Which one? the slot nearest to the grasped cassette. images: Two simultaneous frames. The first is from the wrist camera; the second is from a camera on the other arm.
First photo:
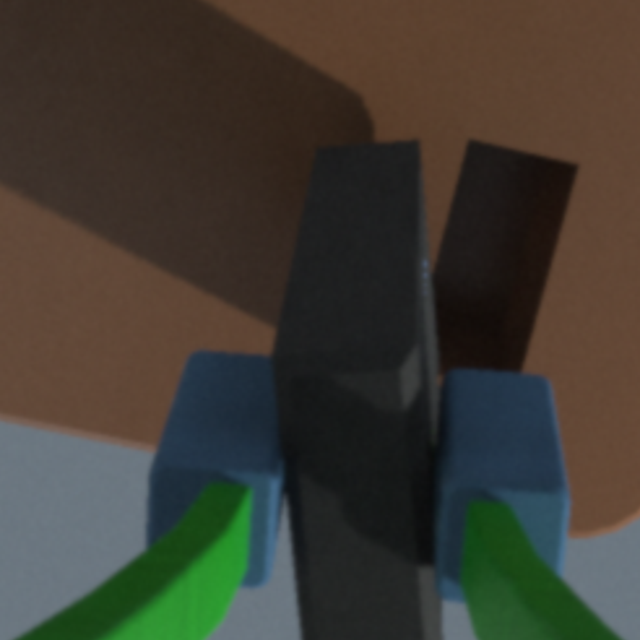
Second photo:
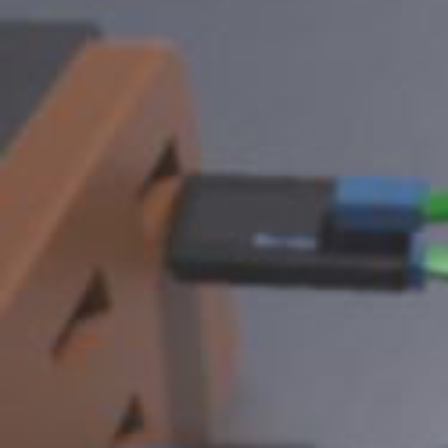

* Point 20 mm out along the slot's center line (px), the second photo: x=243, y=188
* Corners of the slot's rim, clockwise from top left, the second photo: x=172, y=132, x=182, y=175, x=148, y=241, x=137, y=197
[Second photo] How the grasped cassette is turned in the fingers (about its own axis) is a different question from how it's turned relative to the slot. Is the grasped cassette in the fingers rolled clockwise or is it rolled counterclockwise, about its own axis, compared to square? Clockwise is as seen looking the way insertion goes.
Counterclockwise
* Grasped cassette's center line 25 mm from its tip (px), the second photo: x=279, y=231
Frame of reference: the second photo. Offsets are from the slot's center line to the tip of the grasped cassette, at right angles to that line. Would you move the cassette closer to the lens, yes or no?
Yes
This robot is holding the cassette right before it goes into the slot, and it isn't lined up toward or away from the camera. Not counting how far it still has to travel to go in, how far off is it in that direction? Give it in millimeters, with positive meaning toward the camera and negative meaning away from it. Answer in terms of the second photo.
-8.1 mm
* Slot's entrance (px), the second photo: x=160, y=185
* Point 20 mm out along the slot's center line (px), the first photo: x=513, y=331
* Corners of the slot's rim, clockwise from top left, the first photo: x=468, y=138, x=579, y=164, x=516, y=392, x=407, y=368
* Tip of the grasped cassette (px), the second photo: x=177, y=227
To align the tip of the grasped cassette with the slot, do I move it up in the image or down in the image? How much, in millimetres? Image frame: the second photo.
Up, 9.7 mm
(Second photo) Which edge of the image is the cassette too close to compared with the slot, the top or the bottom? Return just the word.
bottom
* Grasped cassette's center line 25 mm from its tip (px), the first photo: x=371, y=344
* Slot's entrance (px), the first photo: x=492, y=267
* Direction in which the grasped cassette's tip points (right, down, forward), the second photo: [-1.00, -0.04, 0.06]
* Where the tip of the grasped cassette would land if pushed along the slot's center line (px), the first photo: x=378, y=247
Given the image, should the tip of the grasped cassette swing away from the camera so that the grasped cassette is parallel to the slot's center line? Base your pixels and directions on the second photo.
Yes
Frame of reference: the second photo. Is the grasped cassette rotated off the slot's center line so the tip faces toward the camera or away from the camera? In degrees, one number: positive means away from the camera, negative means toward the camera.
-4
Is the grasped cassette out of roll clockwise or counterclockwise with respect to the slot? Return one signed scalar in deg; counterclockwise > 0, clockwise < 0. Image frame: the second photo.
19
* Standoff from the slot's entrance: 1.4 mm
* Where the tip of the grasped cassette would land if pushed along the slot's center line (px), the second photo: x=171, y=227
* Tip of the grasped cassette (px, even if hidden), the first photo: x=378, y=251
